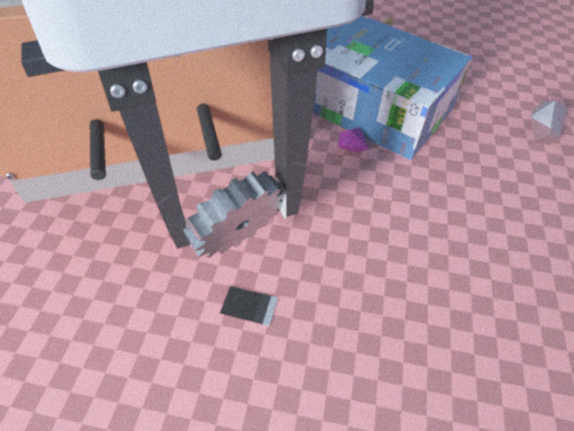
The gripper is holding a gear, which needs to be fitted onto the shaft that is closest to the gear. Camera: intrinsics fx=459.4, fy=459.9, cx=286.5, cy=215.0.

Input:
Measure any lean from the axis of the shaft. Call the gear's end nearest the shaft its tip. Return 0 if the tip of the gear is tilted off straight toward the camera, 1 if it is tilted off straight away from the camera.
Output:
0
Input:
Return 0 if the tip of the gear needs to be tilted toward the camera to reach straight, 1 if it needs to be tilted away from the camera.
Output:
1
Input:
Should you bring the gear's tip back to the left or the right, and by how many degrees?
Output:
The right, 19°
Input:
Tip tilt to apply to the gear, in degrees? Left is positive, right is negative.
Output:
-19°
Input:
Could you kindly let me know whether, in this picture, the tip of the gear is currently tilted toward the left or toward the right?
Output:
The tip is tilted toward the left.
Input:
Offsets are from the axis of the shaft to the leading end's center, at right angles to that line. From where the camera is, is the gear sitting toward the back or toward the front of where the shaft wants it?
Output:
back
